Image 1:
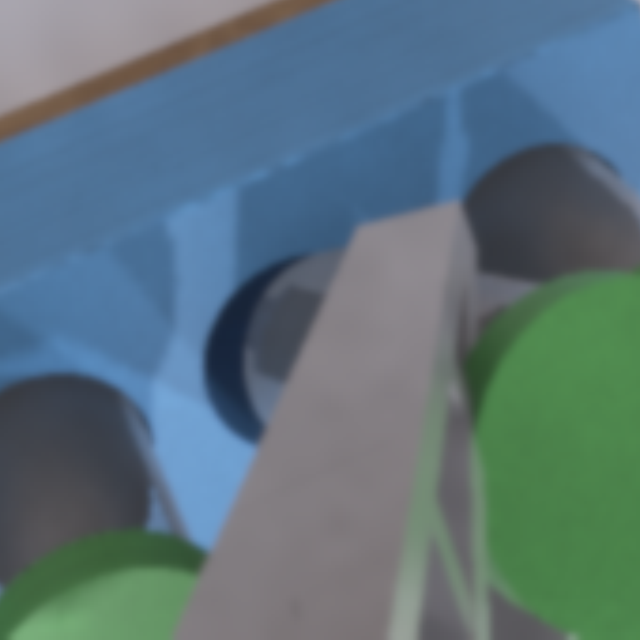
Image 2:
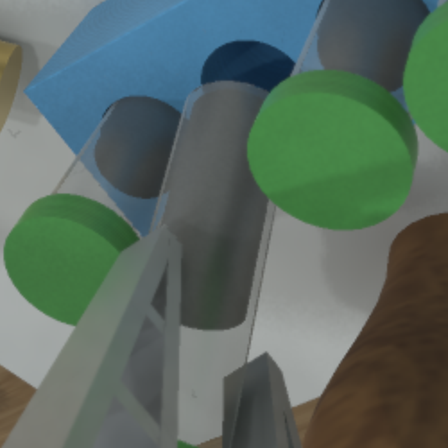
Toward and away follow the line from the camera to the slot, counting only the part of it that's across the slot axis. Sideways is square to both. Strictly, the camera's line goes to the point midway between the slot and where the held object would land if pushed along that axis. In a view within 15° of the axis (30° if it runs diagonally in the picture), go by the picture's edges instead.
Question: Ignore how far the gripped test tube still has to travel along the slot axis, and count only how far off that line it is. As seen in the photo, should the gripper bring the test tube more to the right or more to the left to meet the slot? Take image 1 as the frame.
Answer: It should bring it more to the left.

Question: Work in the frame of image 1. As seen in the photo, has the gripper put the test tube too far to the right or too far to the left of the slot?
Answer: It has put it too far to the right.

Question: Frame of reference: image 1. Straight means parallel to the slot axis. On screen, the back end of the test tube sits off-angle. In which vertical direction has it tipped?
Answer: Up

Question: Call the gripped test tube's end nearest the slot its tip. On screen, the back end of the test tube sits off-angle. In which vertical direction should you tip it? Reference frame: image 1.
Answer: Down

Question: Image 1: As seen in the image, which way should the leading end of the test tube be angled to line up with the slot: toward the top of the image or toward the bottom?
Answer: top

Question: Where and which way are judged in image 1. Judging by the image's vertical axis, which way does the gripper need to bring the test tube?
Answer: Down
